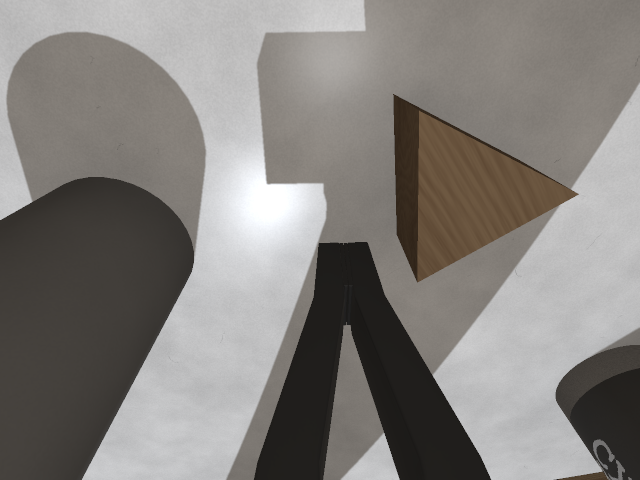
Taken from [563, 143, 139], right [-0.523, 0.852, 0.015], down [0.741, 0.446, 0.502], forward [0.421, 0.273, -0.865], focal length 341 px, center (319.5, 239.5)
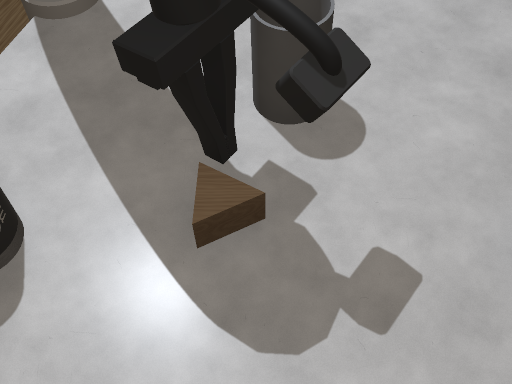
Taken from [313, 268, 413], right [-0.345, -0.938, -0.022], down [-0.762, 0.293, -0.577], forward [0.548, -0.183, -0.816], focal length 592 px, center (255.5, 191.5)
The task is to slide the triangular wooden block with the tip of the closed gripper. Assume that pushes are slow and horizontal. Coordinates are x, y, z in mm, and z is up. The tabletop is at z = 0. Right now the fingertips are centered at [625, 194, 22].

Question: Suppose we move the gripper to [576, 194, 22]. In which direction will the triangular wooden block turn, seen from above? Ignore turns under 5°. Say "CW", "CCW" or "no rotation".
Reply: CW

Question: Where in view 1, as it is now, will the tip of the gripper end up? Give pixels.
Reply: [418, 164]

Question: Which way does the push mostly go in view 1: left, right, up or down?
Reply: up
